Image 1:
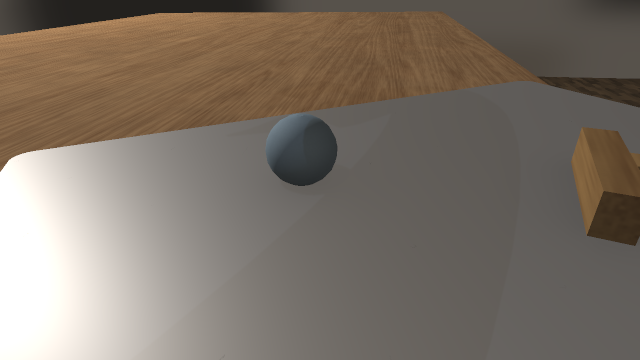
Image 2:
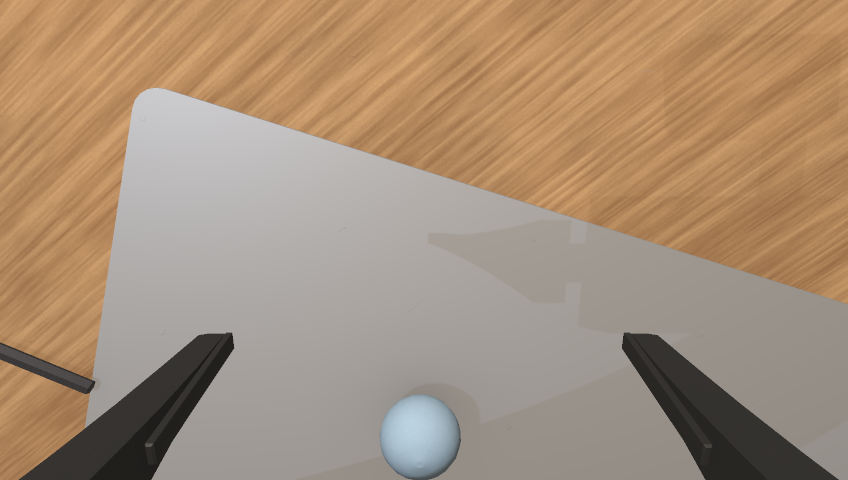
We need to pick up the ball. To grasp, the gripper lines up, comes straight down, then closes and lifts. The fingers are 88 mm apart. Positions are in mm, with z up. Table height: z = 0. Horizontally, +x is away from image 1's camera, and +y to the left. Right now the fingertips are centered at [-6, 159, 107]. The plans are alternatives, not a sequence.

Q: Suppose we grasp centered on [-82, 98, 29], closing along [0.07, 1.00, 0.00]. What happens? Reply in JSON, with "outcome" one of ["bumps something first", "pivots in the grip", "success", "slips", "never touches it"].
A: {"outcome": "slips"}

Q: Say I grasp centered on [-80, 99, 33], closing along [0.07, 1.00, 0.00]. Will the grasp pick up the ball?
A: No.

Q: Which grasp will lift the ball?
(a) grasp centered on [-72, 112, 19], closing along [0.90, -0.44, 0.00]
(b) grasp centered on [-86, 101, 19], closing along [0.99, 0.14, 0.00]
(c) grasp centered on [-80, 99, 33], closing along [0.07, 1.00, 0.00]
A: (b)

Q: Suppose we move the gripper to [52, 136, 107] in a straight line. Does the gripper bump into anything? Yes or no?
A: No
